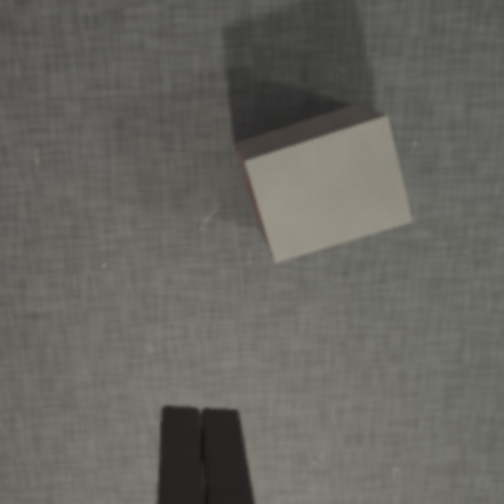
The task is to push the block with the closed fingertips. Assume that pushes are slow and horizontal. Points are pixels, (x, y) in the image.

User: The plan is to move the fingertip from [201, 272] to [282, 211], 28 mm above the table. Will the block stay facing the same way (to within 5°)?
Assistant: Yes.

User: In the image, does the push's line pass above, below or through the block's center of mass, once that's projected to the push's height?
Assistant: Through it

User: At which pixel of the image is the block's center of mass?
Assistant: [316, 179]

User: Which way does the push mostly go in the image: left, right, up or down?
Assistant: right
